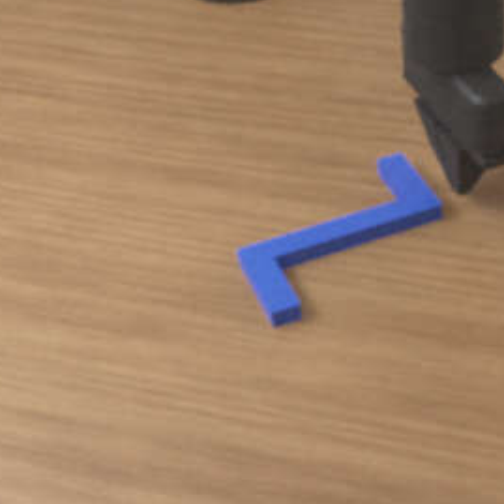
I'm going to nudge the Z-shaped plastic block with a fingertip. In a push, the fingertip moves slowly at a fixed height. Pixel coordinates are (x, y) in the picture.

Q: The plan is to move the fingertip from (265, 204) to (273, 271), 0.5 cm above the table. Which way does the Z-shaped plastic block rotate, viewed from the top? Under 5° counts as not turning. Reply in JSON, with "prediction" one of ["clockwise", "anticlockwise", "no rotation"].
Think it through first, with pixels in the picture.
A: In the picture, it goes mostly down.
The center of mass is at (342, 233).
The push's line passes left of the center of mass.
Pushing down, left of the center of mass, turns it counterclockwise.
Answer: {"prediction": "anticlockwise"}
